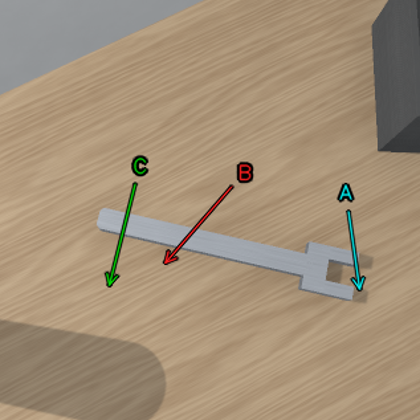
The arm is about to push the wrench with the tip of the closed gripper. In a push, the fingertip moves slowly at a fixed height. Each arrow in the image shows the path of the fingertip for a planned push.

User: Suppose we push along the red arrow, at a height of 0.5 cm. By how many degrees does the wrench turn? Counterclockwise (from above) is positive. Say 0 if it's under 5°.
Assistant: 19
